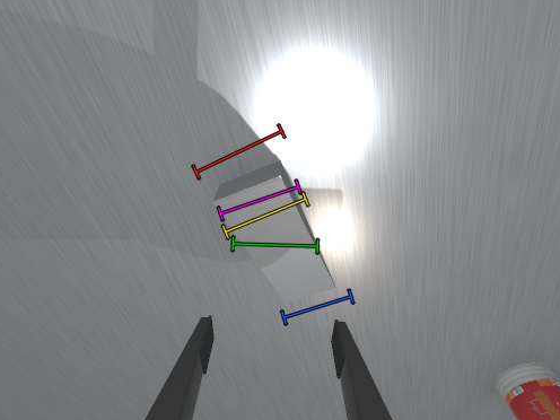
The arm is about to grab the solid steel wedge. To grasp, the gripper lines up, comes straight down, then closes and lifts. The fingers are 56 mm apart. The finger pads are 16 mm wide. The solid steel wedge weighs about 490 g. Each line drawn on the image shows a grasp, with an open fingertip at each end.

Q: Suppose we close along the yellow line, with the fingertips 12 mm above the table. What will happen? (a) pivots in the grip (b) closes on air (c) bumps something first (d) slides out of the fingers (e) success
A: e
